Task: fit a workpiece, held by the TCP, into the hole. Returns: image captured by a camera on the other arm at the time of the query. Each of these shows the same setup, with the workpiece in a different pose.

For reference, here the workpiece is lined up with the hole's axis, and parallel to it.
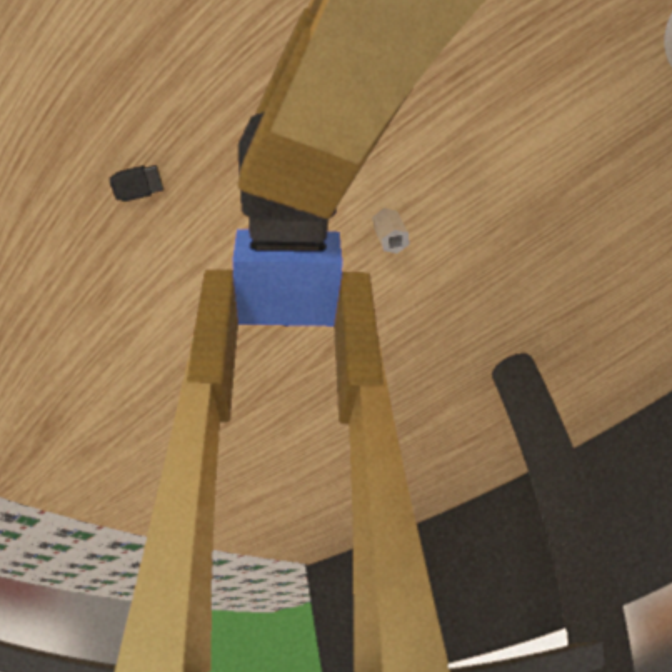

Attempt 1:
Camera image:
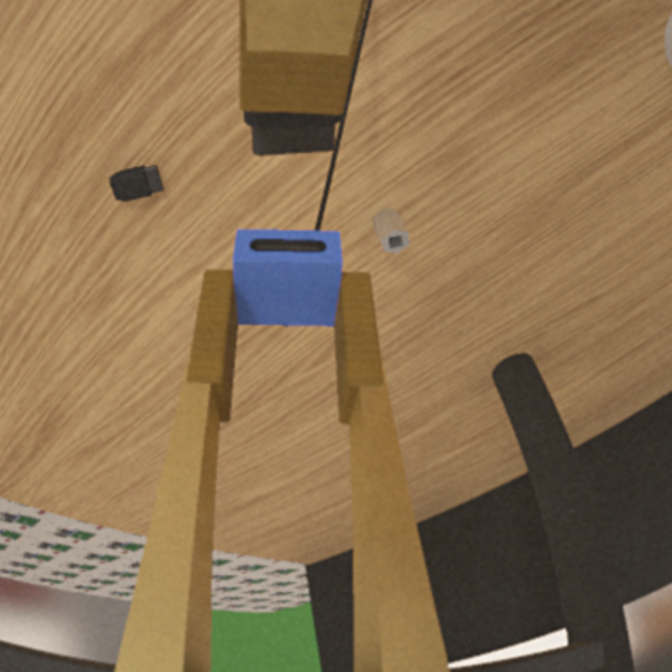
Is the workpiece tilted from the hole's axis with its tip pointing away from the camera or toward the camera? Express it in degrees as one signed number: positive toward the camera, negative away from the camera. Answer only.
-0.7
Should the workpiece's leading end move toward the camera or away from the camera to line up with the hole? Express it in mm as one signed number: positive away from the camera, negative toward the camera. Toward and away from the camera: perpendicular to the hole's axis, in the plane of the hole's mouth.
-9.3
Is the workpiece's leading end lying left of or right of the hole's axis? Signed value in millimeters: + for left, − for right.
-0.6
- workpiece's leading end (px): (293, 149)
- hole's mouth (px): (287, 245)
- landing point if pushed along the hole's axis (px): (291, 221)
